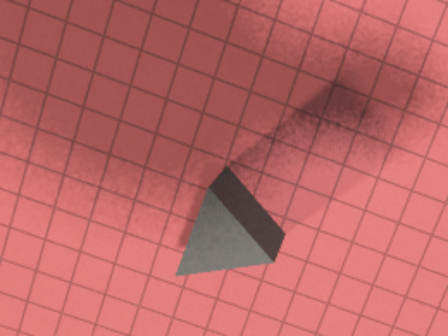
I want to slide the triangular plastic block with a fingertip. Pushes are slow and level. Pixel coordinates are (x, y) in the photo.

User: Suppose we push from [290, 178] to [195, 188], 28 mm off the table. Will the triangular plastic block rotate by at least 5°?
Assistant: Yes.
